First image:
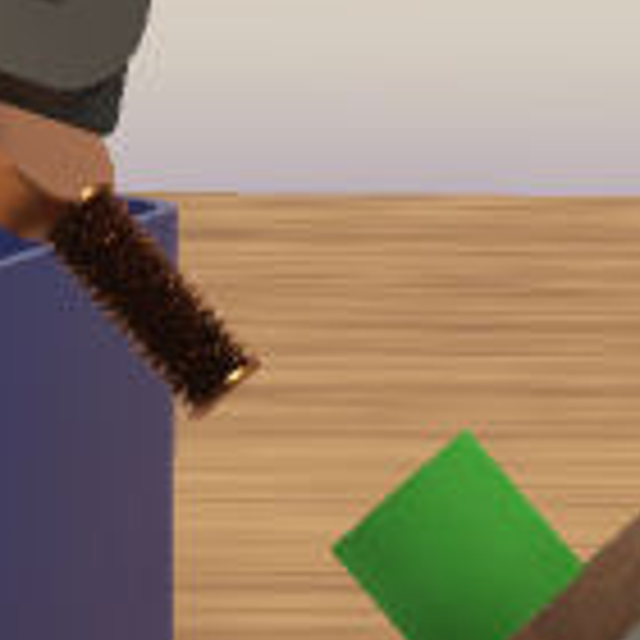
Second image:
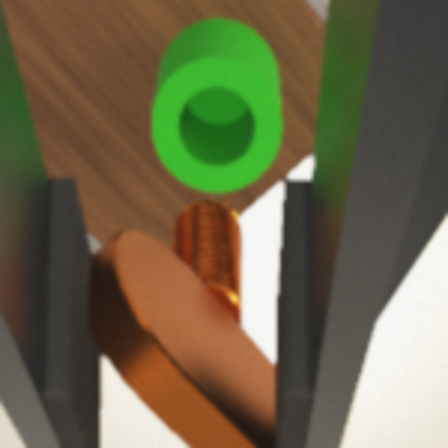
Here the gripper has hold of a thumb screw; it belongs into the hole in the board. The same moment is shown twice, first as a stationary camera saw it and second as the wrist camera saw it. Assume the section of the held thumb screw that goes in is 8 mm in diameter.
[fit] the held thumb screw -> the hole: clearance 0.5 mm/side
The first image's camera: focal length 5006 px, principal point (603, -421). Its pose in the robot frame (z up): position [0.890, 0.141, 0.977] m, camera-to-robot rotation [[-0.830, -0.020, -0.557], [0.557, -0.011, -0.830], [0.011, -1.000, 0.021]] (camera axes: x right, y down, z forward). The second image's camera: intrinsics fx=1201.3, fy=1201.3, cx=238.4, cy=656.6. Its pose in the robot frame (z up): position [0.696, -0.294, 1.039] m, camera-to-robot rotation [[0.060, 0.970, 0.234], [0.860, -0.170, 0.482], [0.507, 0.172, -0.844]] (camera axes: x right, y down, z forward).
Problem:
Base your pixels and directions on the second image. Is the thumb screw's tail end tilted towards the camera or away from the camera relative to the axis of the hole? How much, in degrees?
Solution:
0 deg
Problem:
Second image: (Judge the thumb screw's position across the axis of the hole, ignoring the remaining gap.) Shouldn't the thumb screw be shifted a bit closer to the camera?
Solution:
Yes
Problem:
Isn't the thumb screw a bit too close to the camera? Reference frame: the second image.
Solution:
No
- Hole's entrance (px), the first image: (398, 489)
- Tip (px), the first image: (228, 392)
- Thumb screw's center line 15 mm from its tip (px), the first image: (112, 256)
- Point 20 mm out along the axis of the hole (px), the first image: (243, 308)
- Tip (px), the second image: (208, 233)
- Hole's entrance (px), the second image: (216, 127)
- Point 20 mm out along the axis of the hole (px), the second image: (214, 195)
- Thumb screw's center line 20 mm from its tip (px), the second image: (204, 319)
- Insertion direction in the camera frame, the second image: [0.00, -0.68, 0.73]
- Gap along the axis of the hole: 15 mm
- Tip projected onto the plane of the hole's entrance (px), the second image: (210, 179)
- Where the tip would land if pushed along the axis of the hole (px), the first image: (347, 533)
